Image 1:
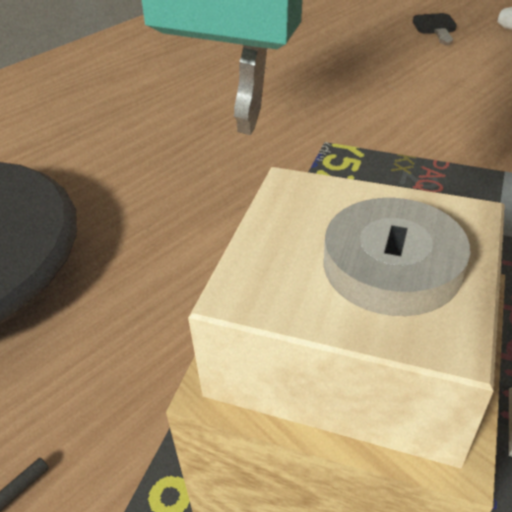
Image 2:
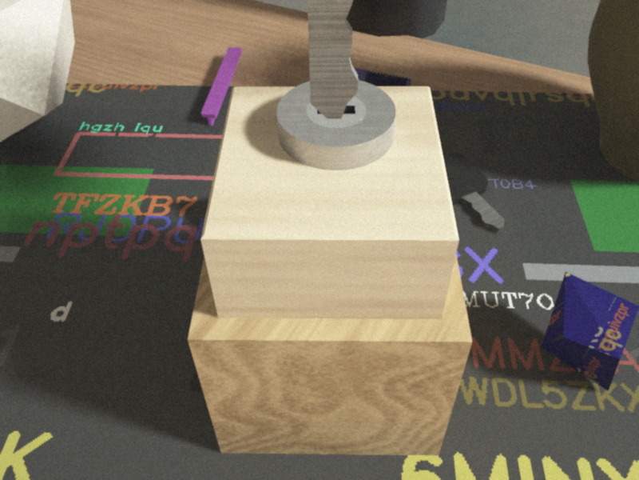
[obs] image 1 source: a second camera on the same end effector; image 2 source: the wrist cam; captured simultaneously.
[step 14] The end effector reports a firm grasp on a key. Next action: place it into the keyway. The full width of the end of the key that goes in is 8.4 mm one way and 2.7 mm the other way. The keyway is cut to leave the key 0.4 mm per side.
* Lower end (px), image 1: [246, 130]
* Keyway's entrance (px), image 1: [396, 240]
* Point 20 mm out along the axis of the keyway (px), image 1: [409, 157]
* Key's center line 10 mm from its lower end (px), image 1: [250, 83]
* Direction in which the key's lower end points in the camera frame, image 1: [-0.08, 0.70, 0.71]
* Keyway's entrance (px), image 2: [336, 109]
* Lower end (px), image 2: [334, 115]
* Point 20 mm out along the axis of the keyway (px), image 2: [336, 32]
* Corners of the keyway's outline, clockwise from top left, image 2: [317, 105], [355, 105], [355, 114], [316, 114]
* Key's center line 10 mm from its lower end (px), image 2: [334, 62]
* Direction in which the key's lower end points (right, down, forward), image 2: [0.02, 0.78, 0.63]
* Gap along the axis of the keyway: 20.4 mm
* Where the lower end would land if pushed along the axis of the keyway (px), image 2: [333, 198]
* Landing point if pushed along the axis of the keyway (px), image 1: [251, 212]
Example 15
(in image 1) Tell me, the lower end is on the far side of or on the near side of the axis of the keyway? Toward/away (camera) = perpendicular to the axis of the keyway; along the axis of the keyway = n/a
Far side
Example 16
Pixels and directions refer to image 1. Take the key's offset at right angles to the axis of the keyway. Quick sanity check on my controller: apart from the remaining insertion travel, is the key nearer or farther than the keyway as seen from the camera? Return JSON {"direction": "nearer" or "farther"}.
{"direction": "farther"}
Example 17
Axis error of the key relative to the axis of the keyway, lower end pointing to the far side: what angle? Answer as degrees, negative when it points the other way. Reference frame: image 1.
+1
